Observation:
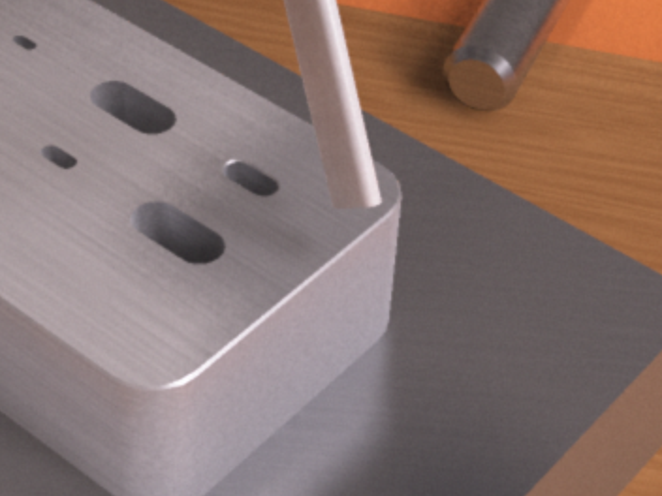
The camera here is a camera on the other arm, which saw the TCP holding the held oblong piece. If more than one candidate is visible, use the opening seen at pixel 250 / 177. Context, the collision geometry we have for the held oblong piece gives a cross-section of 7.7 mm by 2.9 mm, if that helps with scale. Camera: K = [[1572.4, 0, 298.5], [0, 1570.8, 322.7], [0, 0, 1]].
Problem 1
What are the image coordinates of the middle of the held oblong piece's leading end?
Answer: (356, 204)

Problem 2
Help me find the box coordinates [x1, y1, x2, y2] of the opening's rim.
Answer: [223, 160, 277, 194]

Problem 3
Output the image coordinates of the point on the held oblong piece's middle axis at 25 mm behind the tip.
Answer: (313, 16)

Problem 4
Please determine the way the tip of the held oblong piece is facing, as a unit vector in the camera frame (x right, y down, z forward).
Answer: [0.23, 0.93, 0.29]

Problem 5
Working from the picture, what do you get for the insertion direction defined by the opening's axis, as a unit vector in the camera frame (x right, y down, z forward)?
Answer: [-0.03, 0.68, 0.73]

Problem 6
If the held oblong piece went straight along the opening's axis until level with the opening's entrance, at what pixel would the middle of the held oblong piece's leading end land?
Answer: (353, 248)

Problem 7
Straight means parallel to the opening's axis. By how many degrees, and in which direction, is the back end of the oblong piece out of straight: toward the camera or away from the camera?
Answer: 29°, away from the camera

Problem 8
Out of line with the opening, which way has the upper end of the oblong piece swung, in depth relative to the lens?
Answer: Away from the lens

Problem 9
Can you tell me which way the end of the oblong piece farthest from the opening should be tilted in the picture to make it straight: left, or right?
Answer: Right

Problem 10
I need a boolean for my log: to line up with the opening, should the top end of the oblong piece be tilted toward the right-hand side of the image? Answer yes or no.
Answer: yes

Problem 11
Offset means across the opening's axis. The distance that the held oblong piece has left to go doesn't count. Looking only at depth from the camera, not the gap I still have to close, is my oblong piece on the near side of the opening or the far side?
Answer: It's on the near side.

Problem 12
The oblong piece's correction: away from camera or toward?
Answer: Away from the camera.

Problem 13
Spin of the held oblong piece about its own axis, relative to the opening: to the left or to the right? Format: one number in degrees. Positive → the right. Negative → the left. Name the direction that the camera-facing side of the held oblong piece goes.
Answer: 0
